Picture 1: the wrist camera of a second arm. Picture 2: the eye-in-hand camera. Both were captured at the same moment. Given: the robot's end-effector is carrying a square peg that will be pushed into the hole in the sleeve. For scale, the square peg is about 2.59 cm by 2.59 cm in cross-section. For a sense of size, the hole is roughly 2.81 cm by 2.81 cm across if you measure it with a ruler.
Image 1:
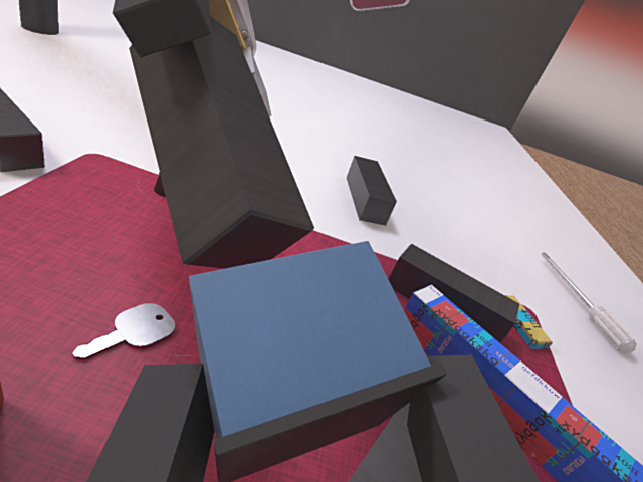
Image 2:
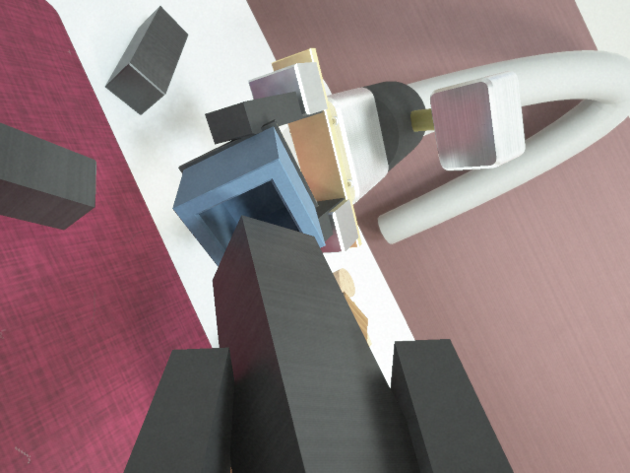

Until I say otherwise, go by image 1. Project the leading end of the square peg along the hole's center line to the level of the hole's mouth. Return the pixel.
(268, 297)
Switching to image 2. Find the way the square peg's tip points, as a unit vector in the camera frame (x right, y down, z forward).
[-0.27, -0.54, 0.80]
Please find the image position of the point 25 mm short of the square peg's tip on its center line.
(277, 307)
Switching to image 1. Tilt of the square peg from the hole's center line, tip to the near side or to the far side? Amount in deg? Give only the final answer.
7° to the far side
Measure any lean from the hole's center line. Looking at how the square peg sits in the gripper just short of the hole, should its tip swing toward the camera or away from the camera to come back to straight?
Its tip should swing 7° toward the camera.
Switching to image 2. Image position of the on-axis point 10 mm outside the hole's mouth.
(254, 244)
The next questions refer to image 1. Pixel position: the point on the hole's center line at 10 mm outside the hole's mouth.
(265, 267)
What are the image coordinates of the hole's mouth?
(275, 299)
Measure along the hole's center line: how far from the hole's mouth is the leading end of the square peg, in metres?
0.016 m
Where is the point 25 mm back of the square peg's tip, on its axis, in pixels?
(228, 173)
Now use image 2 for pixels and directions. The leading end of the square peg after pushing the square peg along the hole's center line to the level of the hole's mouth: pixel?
(261, 230)
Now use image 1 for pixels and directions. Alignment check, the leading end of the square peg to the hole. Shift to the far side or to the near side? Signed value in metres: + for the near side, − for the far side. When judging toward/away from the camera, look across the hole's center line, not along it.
-0.002
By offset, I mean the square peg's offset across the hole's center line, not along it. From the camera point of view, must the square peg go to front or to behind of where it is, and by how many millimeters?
To behind, 2 mm
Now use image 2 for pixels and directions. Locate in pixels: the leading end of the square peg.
(263, 256)
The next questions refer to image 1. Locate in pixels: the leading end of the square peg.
(252, 247)
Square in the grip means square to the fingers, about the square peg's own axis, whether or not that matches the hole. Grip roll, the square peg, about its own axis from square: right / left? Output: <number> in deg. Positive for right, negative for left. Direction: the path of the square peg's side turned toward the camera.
-29
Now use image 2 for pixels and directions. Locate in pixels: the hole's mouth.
(253, 228)
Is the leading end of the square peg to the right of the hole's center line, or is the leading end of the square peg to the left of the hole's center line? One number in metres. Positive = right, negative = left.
0.003
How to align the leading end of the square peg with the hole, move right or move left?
Left
